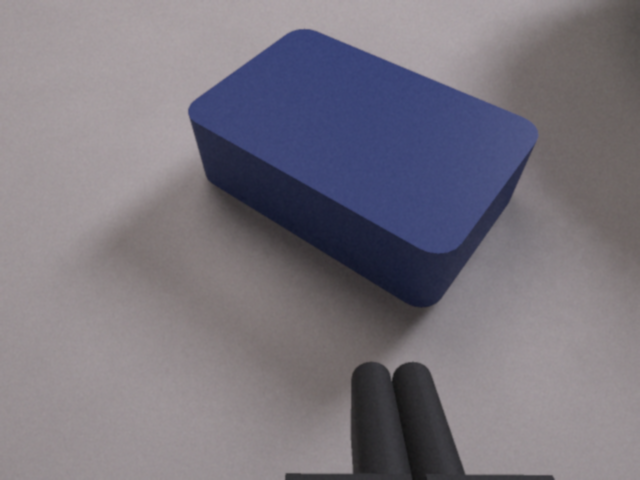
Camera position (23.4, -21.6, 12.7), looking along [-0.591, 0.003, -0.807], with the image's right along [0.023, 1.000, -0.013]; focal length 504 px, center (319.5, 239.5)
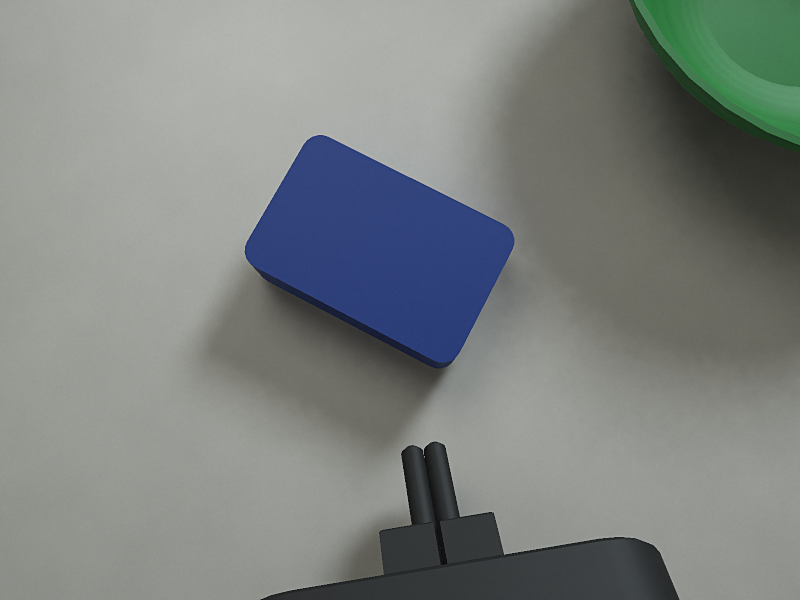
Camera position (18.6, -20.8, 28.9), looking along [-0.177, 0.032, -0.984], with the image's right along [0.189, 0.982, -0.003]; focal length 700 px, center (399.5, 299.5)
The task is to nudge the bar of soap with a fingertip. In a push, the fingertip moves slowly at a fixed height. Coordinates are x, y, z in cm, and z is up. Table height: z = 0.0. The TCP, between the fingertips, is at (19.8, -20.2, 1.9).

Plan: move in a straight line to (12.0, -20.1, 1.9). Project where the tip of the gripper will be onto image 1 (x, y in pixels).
(366, 147)

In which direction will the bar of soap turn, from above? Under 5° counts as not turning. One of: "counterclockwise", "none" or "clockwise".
counterclockwise

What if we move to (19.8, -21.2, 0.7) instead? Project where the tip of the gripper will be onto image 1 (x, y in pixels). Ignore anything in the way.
(340, 420)

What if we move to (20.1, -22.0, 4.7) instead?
(302, 366)

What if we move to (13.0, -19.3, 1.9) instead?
(397, 170)

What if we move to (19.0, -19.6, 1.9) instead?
(414, 364)

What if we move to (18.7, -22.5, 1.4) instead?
(284, 365)

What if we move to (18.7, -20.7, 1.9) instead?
(363, 352)
